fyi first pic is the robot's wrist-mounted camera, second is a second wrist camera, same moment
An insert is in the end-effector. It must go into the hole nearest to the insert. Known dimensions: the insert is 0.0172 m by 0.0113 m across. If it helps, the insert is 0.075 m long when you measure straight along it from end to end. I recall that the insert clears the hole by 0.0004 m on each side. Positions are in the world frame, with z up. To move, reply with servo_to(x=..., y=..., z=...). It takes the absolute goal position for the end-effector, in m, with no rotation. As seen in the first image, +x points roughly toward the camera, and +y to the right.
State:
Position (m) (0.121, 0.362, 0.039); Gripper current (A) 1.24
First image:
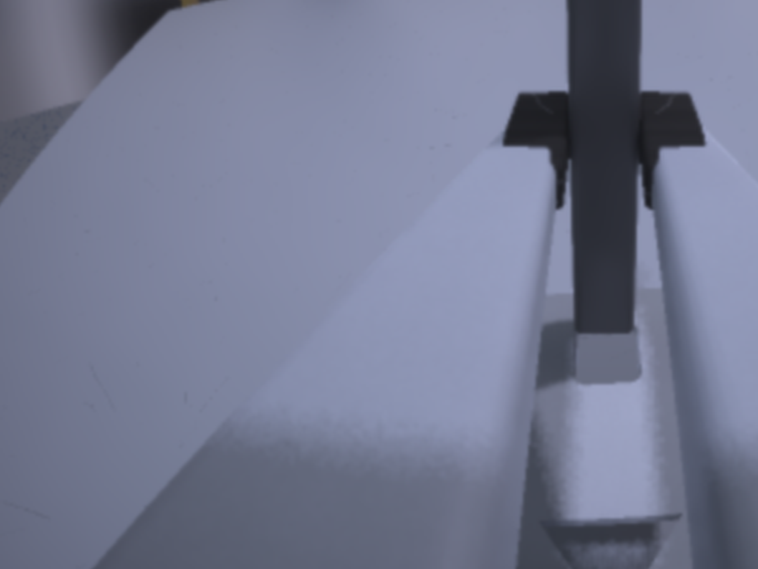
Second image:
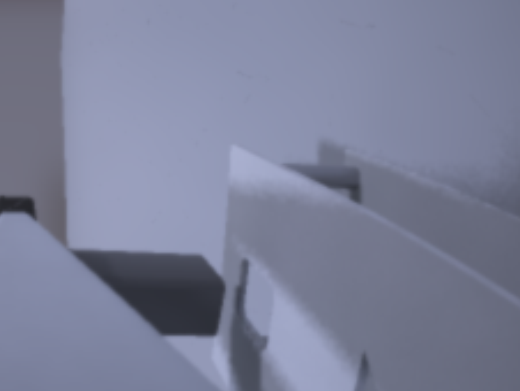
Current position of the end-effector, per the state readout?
(0.121, 0.362, 0.039)
